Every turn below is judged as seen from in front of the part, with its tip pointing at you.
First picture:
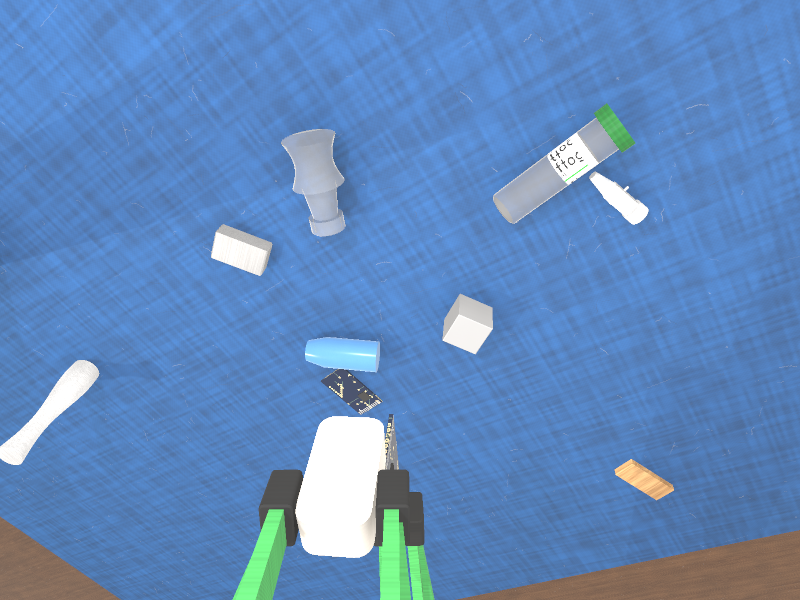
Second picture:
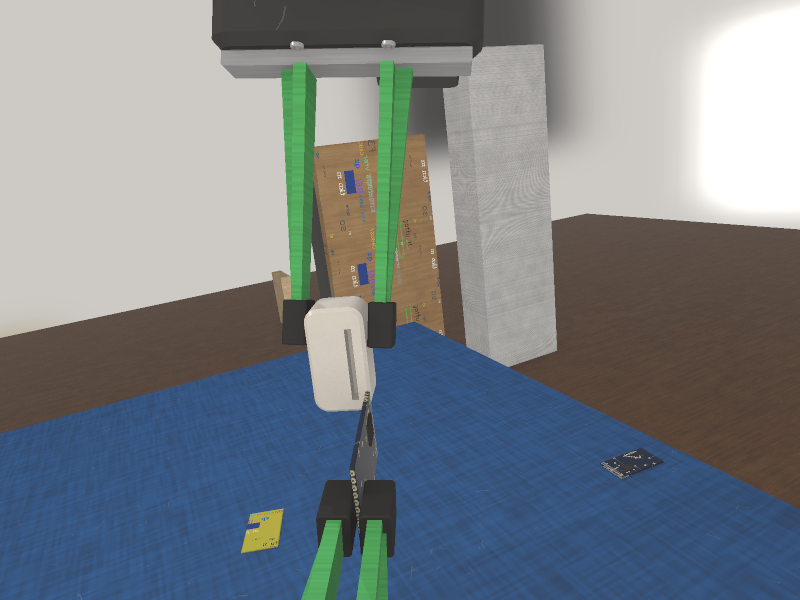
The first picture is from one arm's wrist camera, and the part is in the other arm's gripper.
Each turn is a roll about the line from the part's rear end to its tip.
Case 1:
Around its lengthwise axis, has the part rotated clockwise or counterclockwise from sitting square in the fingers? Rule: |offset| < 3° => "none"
clockwise
